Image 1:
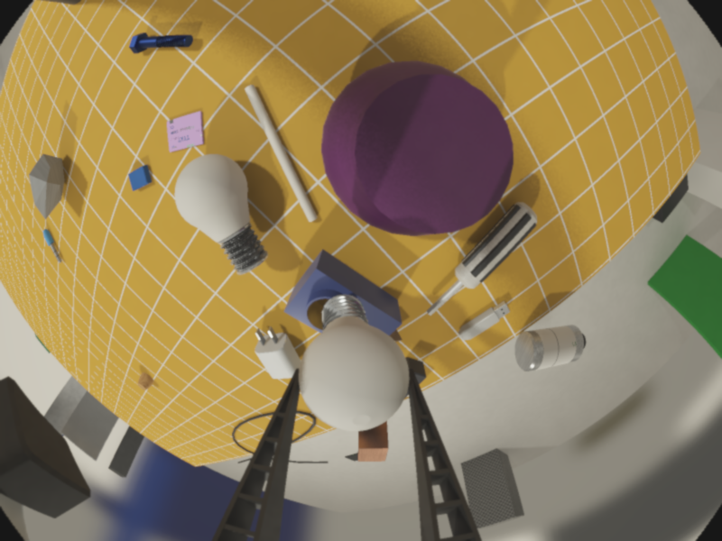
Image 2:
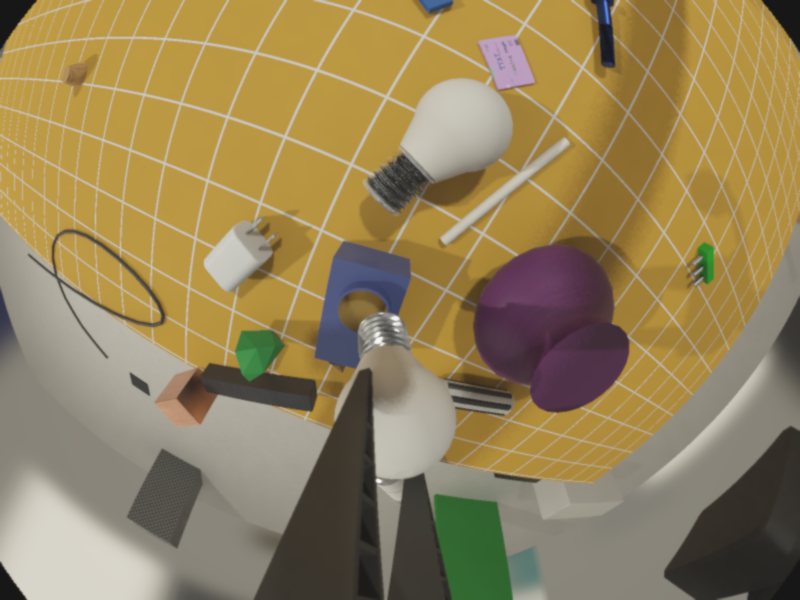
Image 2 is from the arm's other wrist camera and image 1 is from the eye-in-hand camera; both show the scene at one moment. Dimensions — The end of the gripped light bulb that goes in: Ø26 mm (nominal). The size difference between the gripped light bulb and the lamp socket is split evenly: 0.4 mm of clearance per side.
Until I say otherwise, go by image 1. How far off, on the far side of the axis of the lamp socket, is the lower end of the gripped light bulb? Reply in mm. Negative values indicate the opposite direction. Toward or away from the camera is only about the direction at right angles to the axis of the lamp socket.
-9
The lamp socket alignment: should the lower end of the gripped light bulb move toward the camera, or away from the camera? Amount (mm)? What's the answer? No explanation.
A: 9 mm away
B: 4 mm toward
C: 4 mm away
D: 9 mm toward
A
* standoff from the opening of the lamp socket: 5 mm
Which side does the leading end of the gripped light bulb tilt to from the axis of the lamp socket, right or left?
left
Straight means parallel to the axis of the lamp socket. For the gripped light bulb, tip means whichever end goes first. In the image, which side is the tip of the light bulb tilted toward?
Left
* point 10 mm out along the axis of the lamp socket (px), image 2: [360, 323]
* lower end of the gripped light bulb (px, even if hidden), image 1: [343, 312]
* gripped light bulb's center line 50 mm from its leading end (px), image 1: [352, 368]
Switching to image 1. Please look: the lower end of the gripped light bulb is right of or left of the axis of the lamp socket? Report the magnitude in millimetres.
right, 10 mm
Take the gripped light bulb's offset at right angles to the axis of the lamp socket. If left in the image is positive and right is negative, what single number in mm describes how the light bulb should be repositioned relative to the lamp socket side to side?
+10 mm
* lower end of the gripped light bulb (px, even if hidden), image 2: [381, 330]
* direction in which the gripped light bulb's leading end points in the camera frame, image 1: [-0.14, -0.39, 0.91]
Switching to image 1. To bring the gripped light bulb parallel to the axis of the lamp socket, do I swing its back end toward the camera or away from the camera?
away
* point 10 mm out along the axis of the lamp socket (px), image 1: [325, 325]
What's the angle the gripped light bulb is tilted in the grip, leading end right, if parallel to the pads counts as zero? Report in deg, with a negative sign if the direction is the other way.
-9
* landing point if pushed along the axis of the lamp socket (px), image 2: [382, 325]
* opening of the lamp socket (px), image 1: [327, 315]
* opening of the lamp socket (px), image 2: [362, 312]
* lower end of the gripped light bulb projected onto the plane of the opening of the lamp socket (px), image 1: [343, 307]
